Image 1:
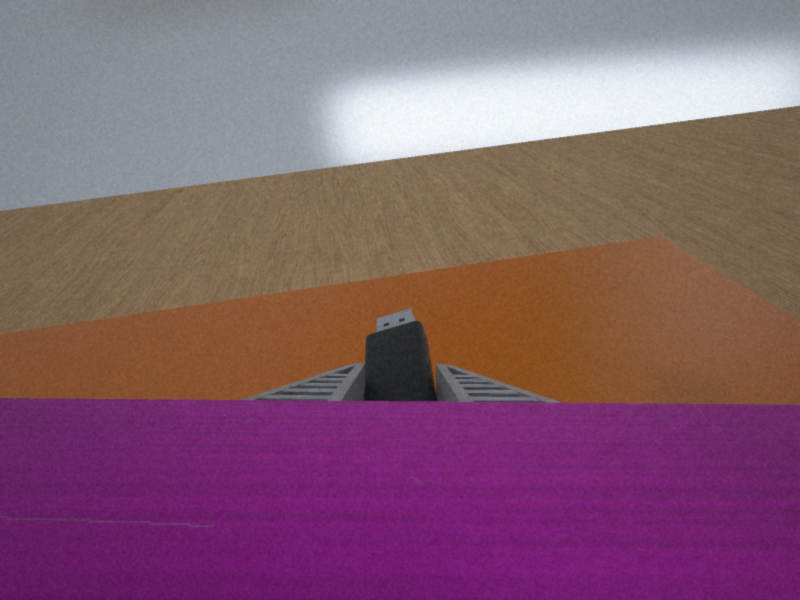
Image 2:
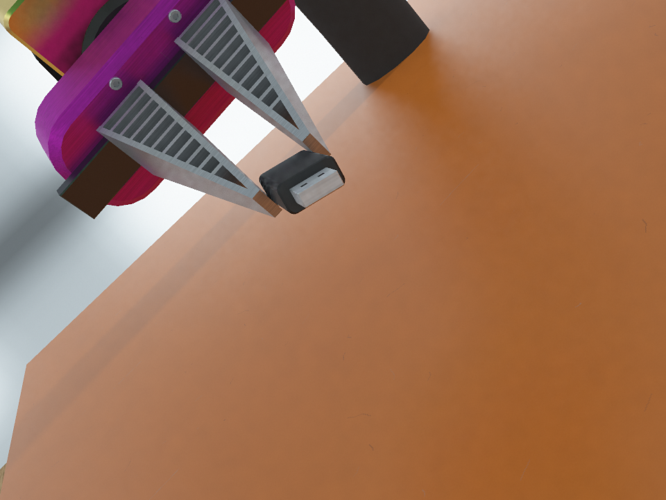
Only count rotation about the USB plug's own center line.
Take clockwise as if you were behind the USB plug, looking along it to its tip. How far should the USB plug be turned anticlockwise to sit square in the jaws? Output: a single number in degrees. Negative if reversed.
-18
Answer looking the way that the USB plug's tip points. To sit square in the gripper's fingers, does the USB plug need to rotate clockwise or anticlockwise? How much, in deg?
18 degrees clockwise
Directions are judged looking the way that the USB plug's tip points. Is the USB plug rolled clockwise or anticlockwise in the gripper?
anticlockwise
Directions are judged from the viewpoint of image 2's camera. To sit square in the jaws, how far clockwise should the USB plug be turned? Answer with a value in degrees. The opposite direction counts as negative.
-18
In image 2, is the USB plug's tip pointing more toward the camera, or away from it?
toward
